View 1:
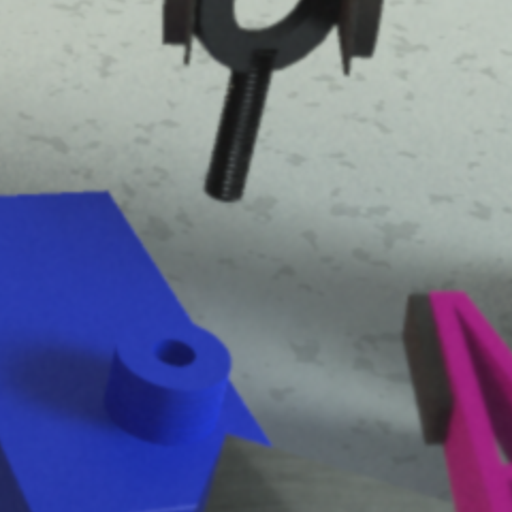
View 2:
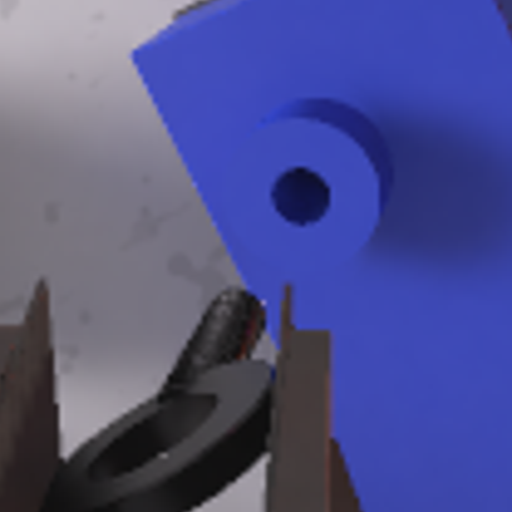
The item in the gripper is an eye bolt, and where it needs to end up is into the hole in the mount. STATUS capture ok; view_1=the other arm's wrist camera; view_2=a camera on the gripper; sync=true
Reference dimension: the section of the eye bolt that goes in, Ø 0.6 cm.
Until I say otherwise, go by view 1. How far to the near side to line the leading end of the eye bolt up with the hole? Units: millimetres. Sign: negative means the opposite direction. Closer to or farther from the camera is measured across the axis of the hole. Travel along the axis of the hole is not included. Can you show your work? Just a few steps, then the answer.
View 1: leading end at x=222, y=193, hole at x=174, y=352
View 2: leading end at x=238, y=314, hole at x=301, y=196
Let g be the gap along the axis, d the offset away from view 1's camera, and s the offset to the right in view 1
s ≈ 1.2 mm
In view 1 it looks 24.1 mm out along the axis: 0.81 g + 0.58 d = 24.1
In view 2 it looks 13.2 mm out along the axis: 0.32 g + 0.84 d + 0.44 s = 13.2
Solving: g = 26.1 mm, d = 5.2 mm
Final answer: 5.2
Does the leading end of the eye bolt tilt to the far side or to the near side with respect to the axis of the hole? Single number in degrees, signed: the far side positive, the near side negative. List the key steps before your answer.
Leading end at x=222, y=193
20 mm back along its center line: x=252, y=67
If it were straight, that would be at x=253, y=70
The difference has a component of 3.0 px to the far side
At about 3.17 px/mm, that's 3.0 / 3.17 = 0.9 mm
Its rear end leans asin(0.9 / 20) = 3° that way, so its leading end points to the near side
Final answer: -3
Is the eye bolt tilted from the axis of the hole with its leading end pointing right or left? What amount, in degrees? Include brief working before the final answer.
Leading end at x=222, y=193
20 mm back along its center line: x=252, y=67
If it were straight, that would be at x=253, y=70
The difference has a component of 1.7 px left
At about 7.28 px/mm, that's 1.7 / 7.28 = 0.2 mm
Its rear end leans asin(0.2 / 20) = 1° that way, so its leading end points right
Final answer: Right, 1°
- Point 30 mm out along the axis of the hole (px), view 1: x=216, y=184
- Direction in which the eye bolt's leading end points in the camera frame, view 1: [-0.17, 0.83, 0.54]
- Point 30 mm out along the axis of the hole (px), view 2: x=245, y=280
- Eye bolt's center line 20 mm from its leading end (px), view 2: x=192, y=398
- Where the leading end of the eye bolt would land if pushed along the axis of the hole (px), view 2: x=286, y=238
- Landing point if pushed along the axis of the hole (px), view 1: x=186, y=335
